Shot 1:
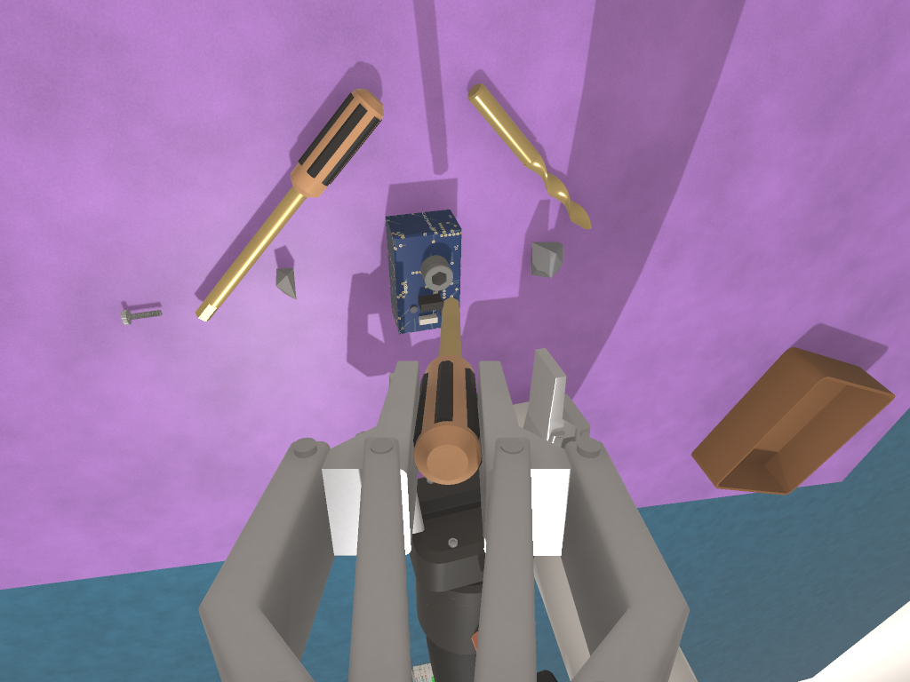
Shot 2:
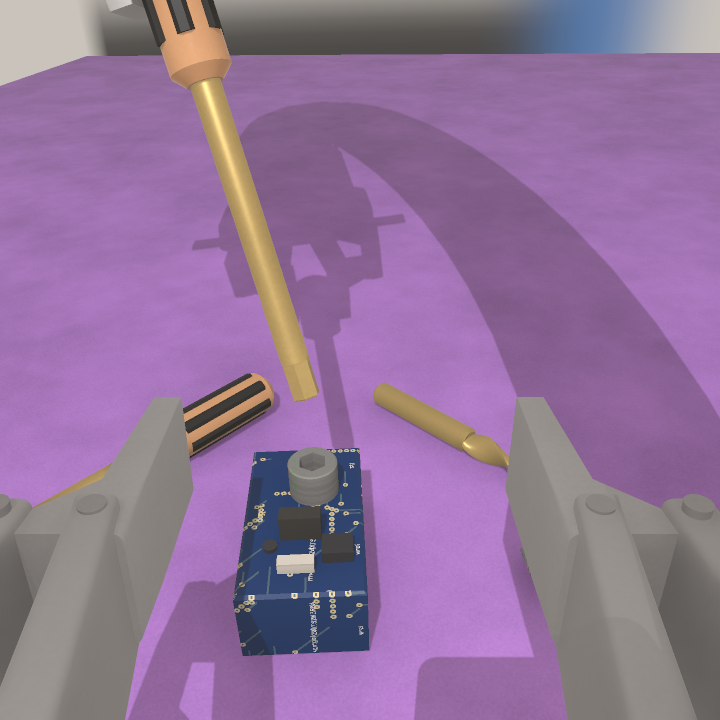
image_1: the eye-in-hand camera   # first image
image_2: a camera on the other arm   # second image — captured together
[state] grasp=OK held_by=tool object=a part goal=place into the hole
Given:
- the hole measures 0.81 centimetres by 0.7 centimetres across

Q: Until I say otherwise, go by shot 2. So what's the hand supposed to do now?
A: Tilt the part's rear end 13 degrees right and 22 degrees to the near side, pivoting on its tip. Then guide it straight in.
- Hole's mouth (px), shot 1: (439,278)
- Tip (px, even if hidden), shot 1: (451,304)
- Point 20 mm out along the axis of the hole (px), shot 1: (450,302)
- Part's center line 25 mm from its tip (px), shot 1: (450,321)
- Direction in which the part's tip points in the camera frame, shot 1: [0.00, -0.32, 0.95]
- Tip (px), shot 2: (307,397)
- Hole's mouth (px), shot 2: (312,461)
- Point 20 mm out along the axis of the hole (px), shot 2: (307,402)
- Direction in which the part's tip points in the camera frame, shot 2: [0.29, 0.94, 0.19]
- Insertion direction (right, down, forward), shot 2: [0.03, 0.85, 0.53]
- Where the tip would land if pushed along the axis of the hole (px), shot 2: (312,461)
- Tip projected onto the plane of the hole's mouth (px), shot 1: (439,278)
